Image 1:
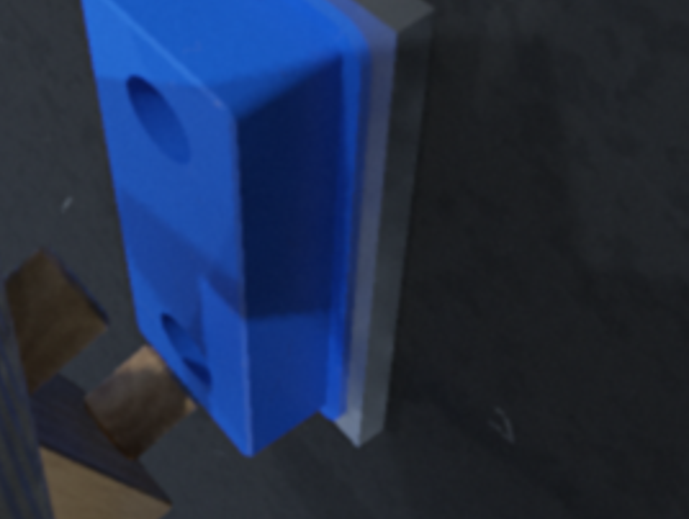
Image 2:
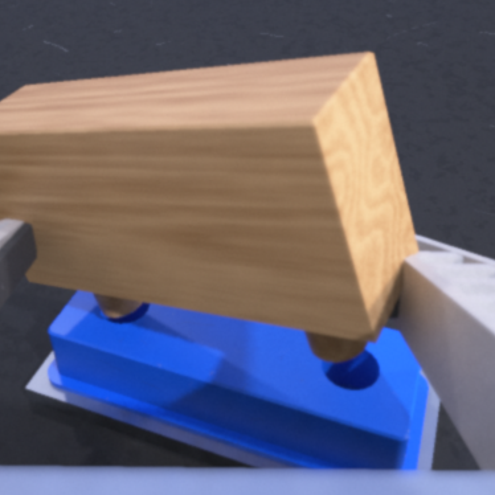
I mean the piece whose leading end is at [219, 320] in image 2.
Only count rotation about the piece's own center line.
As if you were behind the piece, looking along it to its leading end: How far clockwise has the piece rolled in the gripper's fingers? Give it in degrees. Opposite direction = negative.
33
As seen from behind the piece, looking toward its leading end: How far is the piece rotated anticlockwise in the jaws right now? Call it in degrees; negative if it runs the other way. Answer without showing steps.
-33
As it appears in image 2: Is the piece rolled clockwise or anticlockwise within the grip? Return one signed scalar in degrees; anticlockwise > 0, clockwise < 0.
-33
